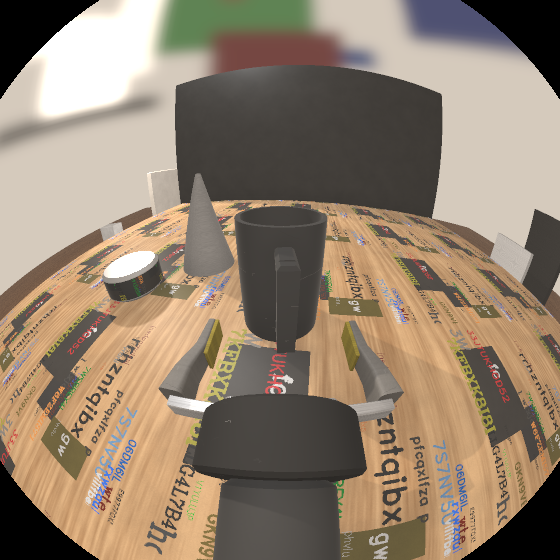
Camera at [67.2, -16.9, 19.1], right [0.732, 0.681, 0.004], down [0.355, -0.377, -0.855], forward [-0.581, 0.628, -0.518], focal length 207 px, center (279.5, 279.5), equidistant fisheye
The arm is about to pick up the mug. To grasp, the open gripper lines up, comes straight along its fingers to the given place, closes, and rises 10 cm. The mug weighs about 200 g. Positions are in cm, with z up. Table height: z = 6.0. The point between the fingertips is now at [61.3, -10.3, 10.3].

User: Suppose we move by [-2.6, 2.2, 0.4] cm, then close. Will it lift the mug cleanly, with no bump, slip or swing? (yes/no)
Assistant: yes

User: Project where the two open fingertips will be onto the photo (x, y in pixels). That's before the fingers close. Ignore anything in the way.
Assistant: [225, 291] and [327, 293]

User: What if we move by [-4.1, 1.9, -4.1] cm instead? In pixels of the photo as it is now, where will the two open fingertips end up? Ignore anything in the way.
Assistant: [220, 327] and [304, 329]

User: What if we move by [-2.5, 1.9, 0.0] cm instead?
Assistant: [223, 297] and [325, 299]
